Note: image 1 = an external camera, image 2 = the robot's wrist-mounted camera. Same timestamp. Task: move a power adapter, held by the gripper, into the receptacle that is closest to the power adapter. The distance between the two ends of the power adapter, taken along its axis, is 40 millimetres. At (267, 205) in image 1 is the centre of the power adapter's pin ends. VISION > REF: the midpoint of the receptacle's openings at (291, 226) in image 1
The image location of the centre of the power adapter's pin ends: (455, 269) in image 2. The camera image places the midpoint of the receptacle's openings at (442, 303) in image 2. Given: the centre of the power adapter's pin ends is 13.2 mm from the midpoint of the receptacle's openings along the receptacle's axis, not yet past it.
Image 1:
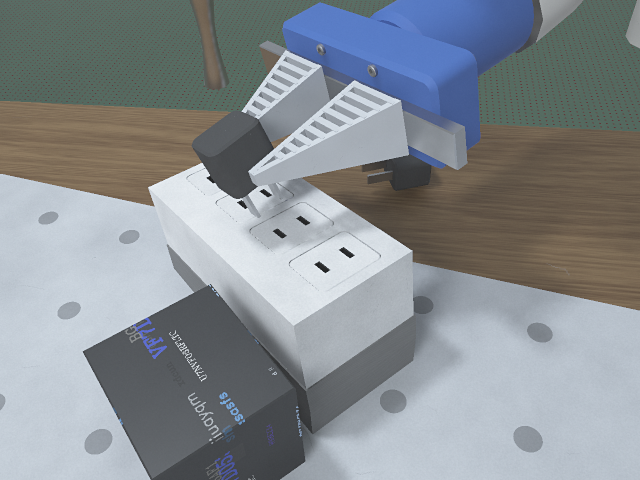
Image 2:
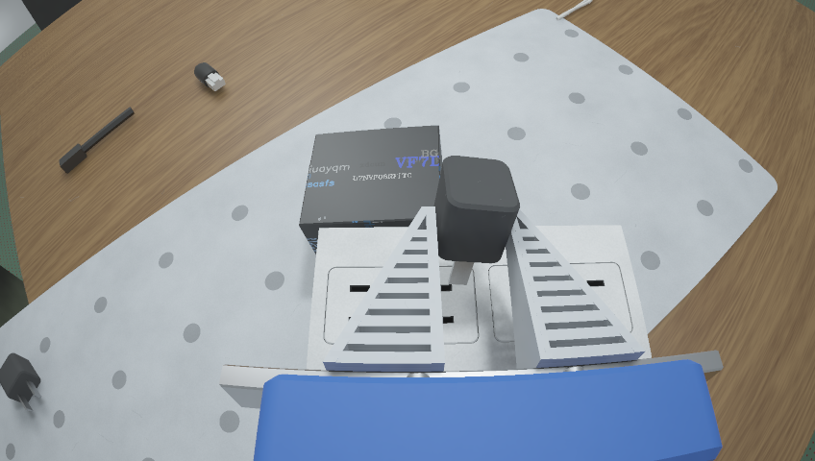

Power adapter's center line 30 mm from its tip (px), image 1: (235, 150)
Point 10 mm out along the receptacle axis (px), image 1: (288, 208)
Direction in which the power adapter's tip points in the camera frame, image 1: [0.37, 0.69, 0.62]
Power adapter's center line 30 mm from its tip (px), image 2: (474, 204)
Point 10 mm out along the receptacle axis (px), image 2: (444, 292)
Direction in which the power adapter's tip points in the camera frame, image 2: [-0.12, 0.71, 0.69]
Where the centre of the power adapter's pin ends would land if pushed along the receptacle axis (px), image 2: (452, 285)
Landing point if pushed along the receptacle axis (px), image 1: (272, 230)

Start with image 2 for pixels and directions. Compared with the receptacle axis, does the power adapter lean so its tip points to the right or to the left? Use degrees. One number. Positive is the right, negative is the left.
-4

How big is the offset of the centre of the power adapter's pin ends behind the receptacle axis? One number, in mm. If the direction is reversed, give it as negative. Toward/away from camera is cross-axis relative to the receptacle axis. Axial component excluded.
8

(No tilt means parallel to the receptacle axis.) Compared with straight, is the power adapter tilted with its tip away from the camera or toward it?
It's tilted with its tip toward the camera.

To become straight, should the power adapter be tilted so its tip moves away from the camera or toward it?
It should be tilted so its tip moves away from the camera.
